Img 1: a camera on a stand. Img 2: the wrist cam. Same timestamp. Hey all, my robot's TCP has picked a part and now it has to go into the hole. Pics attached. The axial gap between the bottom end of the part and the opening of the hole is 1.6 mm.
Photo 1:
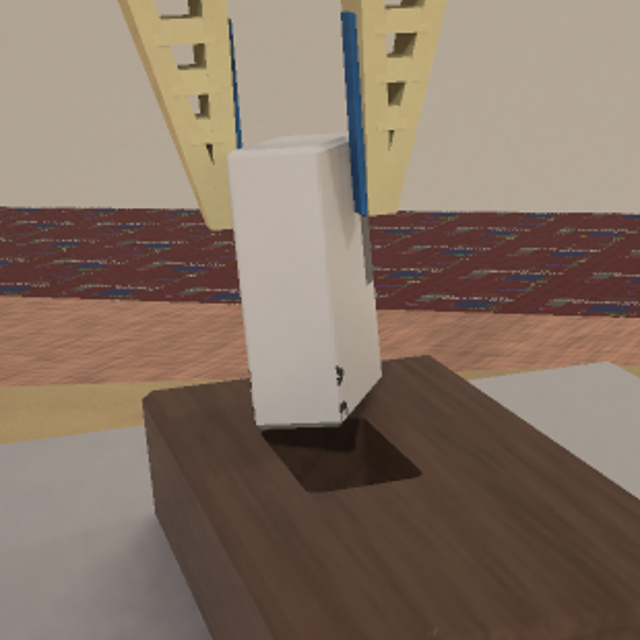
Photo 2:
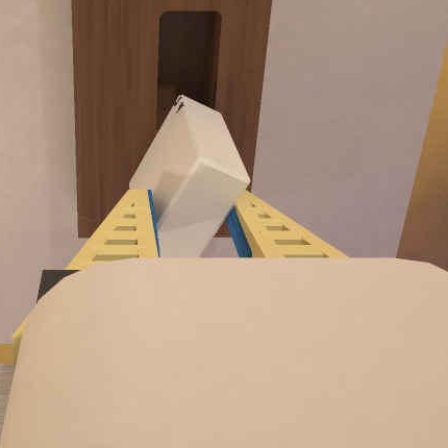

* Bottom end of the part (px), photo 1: (322, 403)
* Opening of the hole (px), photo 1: (337, 452)
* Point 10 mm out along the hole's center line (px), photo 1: (332, 384)
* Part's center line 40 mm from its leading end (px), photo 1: (297, 143)
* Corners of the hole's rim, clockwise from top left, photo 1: (258, 430), (362, 416), (426, 476), (308, 494)
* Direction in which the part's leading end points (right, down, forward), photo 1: [0.06, 0.97, 0.24]
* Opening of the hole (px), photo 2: (187, 74)
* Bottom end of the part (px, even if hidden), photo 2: (173, 149)
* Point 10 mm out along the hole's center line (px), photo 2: (192, 85)
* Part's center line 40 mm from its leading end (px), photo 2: (190, 223)
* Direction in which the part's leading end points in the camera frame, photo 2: [-0.01, -0.47, 0.88]
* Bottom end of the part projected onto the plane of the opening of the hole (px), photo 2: (173, 147)
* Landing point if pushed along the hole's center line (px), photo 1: (323, 413)

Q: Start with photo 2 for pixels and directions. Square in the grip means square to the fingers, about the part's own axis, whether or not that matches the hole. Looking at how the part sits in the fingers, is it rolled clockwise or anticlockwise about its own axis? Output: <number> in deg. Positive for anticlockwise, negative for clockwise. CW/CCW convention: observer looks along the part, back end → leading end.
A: -26

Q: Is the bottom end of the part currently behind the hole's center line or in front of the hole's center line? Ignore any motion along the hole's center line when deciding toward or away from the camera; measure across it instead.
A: Behind

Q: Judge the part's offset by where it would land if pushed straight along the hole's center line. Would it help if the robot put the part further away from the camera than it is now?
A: No

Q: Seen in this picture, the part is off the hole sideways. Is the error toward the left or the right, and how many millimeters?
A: Toward the left, 9.6 mm

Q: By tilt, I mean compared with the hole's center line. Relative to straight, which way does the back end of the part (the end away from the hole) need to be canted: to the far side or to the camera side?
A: Camera side

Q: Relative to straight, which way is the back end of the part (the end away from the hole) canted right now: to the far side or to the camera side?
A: Far side

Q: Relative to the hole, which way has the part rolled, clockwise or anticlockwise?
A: Clockwise

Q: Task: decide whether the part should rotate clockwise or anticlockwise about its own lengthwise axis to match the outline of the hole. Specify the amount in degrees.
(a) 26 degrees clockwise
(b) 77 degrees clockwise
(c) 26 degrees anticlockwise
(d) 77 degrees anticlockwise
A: c

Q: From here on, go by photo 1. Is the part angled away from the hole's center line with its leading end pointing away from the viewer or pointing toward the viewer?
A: Toward

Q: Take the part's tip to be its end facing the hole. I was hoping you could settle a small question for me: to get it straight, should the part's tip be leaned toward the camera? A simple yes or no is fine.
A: No
